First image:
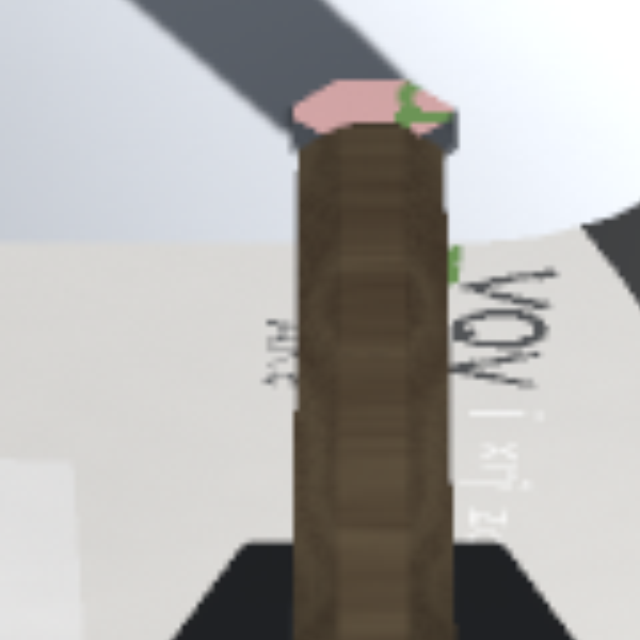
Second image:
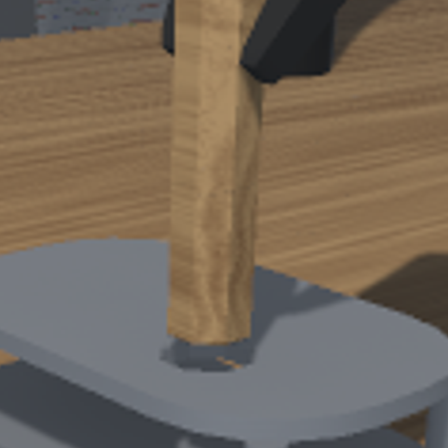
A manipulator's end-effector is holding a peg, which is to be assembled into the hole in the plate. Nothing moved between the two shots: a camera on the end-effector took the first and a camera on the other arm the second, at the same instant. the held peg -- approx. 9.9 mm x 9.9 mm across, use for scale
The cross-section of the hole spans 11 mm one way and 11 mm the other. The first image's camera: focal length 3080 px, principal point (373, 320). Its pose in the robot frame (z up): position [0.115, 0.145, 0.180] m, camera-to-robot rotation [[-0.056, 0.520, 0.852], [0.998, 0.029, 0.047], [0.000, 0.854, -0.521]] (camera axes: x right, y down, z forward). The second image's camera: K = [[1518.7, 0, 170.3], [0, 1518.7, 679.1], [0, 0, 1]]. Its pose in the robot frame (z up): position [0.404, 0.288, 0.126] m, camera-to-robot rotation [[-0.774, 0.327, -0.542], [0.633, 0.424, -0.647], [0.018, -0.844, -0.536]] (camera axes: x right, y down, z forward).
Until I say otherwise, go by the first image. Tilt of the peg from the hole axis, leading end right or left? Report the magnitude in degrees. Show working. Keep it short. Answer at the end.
Leading end at (371, 164)
30 mm back along its center line: (373, 560)
If it were straight, that would be at (371, 561)
The difference has a component of 1.8 px right
At about 16.02 px/mm, that's 1.8 / 16.02 = 0.1 mm
Its rear end leans asin(0.1 / 30) = 0° that way
Final answer: 0°
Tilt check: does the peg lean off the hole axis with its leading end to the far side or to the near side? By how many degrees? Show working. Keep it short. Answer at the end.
Leading end at (371, 164)
30 mm back along its center line: (373, 560)
If it were straight, that would be at (371, 561)
The difference has a component of 1.0 px to the near side
At about 7.27 px/mm, that's 1.0 / 7.27 = 0.1 mm
Its rear end leans asin(0.1 / 30) = 0° that way
Final answer: 0°
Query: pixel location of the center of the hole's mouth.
(372, 131)
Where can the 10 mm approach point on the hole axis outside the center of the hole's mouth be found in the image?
(372, 255)
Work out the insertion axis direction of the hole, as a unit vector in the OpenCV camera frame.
[0.00, -0.85, 0.52]
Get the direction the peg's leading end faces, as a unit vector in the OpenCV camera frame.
[0.00, -0.85, 0.52]
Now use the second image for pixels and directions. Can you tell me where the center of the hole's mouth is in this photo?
(207, 353)
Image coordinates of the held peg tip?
(209, 331)
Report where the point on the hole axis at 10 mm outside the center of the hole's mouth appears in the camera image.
(210, 272)
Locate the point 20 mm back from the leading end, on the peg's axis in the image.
(215, 160)
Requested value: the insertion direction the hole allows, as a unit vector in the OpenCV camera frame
[-0.02, 0.84, 0.54]
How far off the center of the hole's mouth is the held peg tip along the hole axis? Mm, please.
2.8 mm
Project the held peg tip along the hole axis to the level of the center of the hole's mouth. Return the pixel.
(208, 353)
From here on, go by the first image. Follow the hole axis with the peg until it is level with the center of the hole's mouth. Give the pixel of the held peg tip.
(371, 129)
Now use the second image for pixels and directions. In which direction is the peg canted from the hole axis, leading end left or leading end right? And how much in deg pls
0°
